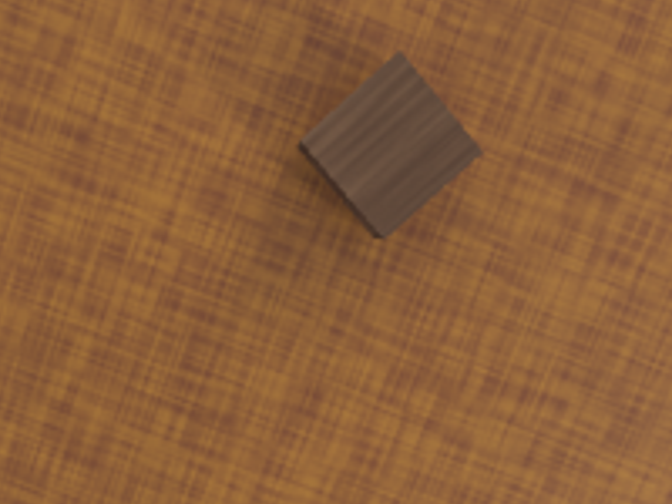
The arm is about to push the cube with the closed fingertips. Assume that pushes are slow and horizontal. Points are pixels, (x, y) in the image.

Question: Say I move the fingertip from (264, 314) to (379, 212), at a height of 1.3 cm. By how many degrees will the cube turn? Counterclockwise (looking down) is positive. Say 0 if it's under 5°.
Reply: 25
